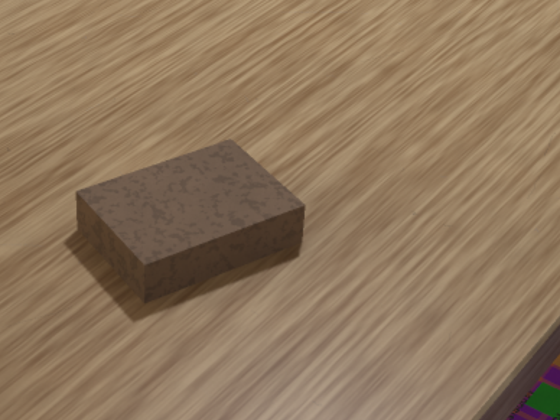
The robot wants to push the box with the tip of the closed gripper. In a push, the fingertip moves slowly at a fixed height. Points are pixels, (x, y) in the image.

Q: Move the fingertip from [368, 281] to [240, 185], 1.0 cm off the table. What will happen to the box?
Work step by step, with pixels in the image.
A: In the image, it goes mostly left.
The center of mass is at [189, 217].
The push's line passes above the center of mass.
Pushing left, above the center of mass, turns it counterclockwise.
Answer: It slides, and turns counterclockwise by about 50° (seen from above).
